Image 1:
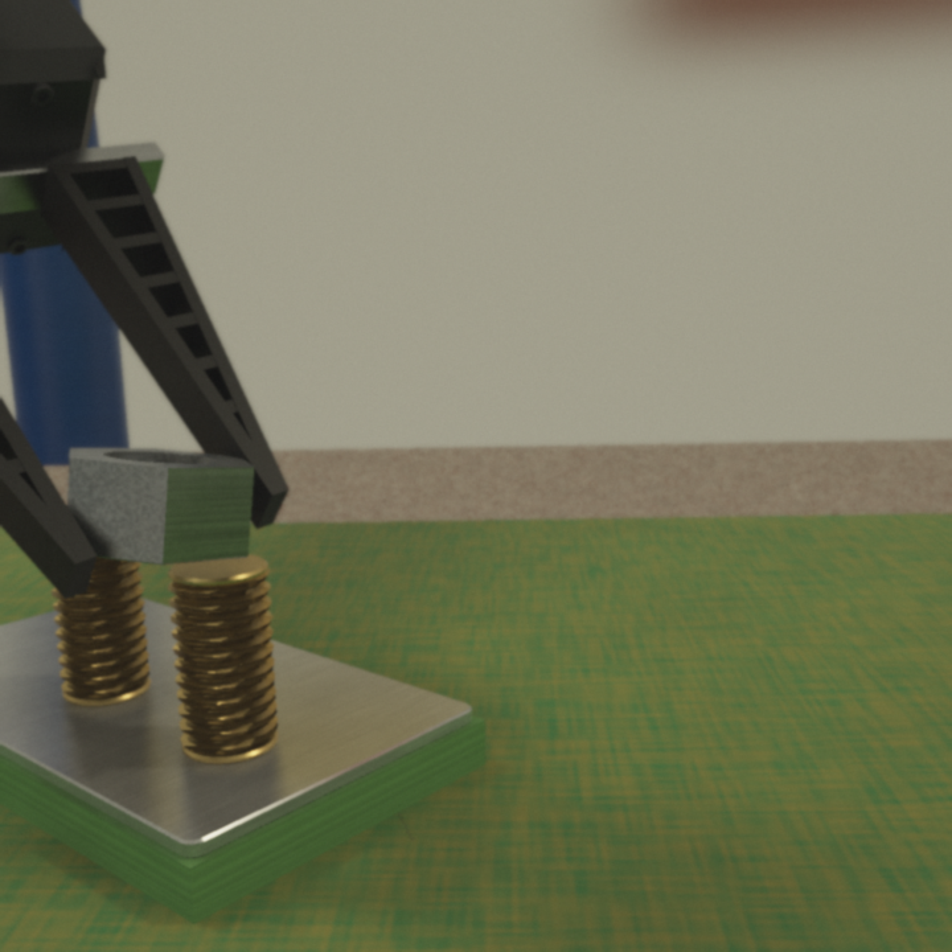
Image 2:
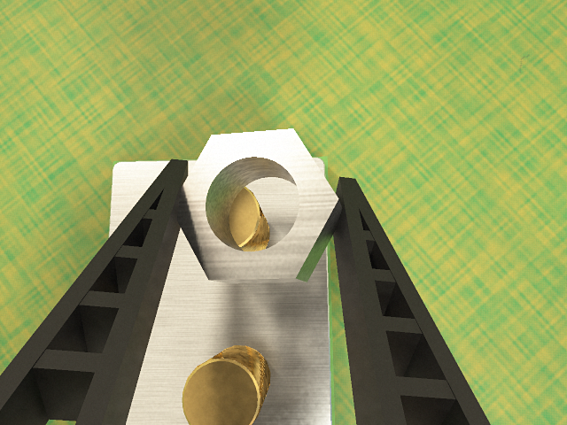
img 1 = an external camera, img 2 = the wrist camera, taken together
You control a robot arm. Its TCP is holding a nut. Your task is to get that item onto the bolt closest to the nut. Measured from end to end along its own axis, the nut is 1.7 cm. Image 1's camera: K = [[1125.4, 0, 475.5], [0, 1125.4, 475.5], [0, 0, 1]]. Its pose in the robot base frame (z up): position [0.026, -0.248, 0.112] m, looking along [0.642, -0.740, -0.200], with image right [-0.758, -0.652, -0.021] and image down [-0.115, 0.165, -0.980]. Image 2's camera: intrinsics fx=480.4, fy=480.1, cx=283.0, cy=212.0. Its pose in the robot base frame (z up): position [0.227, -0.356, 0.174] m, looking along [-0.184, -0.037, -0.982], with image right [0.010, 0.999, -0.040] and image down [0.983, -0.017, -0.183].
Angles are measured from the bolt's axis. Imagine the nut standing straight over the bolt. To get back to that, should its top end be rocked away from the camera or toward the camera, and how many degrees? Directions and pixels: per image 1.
Toward the camera, 4 degrees.
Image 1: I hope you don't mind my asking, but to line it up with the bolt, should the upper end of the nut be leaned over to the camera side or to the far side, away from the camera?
Camera side
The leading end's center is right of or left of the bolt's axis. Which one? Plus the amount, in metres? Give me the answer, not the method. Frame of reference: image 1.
left, 0.0114 m
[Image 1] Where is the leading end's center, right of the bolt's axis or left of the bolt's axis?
left
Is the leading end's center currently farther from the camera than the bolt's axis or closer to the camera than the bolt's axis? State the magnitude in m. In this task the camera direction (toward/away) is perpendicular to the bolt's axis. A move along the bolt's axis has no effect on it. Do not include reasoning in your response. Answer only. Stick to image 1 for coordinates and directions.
closer, 0.0054 m
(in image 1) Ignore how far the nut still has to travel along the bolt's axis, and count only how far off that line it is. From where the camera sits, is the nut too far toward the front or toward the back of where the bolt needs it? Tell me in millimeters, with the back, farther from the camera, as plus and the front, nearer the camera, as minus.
-5.4 mm
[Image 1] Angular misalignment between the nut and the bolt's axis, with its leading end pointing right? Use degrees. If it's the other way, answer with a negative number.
-7
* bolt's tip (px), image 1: (218, 565)
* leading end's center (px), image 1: (155, 546)
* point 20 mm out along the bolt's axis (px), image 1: (211, 465)
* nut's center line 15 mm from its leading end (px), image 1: (160, 467)
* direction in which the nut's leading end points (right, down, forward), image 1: [-0.08, 0.99, 0.09]
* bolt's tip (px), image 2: (223, 214)
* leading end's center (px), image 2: (269, 217)
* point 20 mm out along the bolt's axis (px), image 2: (208, 198)
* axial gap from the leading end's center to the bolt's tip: 0.0062 m
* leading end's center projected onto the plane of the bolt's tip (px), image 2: (270, 221)
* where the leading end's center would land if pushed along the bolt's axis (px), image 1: (157, 578)
